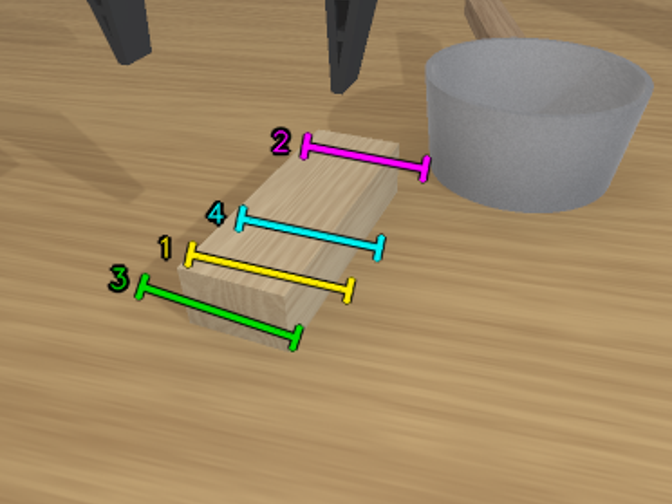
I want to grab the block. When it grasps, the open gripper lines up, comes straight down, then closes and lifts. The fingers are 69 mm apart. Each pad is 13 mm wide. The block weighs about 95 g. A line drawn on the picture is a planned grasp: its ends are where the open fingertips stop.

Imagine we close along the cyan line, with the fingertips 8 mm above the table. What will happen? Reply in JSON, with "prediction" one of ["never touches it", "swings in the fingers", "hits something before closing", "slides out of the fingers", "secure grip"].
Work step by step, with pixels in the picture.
Open fingertips: (241, 218) and (379, 248)
Way in: clear.
The fingers overlap it by 20 mm from their tips.
Width at the pads: 44 mm
Once gripped, the pads press on it head-on.
Weight: about 95 g
Center of mass: (306, 223), 1 mm horizontally from the middle of where it's gripped
The pads can hold that.
Answer: {"prediction": "secure grip"}
